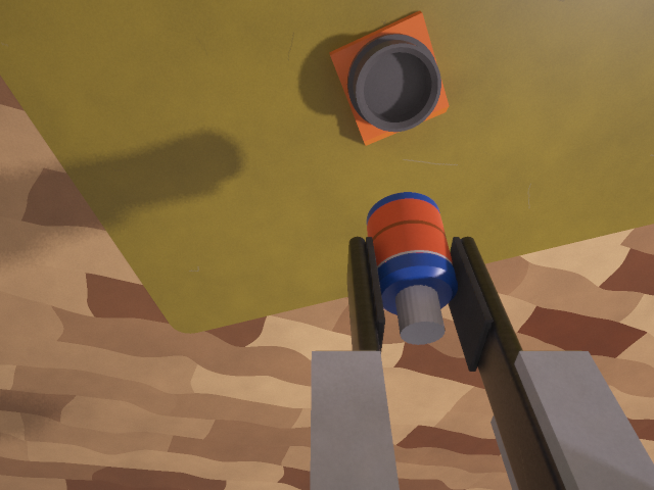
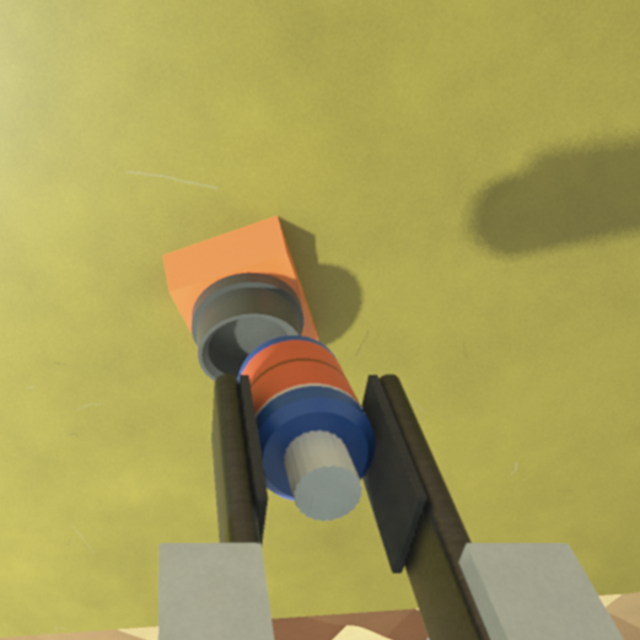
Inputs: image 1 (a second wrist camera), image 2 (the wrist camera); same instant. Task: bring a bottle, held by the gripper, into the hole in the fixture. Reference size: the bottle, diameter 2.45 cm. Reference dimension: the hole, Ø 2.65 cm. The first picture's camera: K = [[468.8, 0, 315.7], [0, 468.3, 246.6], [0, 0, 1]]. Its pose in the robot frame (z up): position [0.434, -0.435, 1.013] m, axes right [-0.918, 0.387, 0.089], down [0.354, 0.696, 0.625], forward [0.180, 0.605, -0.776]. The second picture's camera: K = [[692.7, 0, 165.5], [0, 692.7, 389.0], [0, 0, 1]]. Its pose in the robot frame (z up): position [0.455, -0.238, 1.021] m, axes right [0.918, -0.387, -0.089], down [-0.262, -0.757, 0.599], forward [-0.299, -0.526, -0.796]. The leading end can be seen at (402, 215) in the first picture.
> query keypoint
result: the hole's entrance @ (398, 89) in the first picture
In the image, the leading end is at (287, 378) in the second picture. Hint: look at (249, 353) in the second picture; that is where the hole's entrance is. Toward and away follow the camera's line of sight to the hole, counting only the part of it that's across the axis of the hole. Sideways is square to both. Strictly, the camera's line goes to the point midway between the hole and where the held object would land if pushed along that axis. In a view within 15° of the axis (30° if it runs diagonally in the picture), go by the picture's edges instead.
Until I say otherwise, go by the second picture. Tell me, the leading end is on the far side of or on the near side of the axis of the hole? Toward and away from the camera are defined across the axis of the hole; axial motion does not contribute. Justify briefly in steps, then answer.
The second picture: leading end at (287, 378), hole at (249, 353)
The first picture: leading end at (402, 215), hole at (398, 89)
Let g be the gap along the axis, d the offset away from the second picture's camera, and s the offset to the right in the second picture
s ≈ 9.4 mm
In the second picture it looks 6.9 mm out along the axis: 0.69 g + 0.72 d - 0.02 s = 6.9
In the first picture it looks 31.6 mm out along the axis: 0.26 g - 0.8 d - 0.54 s = 31.6
Solving: g = 43.4 mm, d = -31.7 mm
=> Near side
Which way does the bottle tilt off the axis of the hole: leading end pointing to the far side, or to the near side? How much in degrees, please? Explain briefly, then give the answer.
If it were straight, the bottle would be seen about 46° from end-on
It's seen about 28° from end-on
Its back end leans 46 - 28 = 18° to the near side, so its leading end points to the far side
=> Far side, 18°
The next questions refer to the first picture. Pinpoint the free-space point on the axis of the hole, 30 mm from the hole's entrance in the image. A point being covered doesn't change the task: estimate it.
(414, 107)
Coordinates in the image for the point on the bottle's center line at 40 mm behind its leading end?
(419, 313)
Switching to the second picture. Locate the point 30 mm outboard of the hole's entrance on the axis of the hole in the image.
(256, 425)
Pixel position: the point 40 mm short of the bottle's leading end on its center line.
(320, 473)
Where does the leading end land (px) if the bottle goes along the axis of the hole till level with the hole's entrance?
(272, 269)
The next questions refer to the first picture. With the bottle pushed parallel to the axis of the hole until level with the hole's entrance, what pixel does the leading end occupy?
(383, 170)
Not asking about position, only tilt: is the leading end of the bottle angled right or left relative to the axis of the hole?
Right
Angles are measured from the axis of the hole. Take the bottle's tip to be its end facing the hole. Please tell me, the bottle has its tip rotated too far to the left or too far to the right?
Too far to the right.
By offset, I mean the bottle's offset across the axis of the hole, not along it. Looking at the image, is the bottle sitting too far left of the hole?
Yes
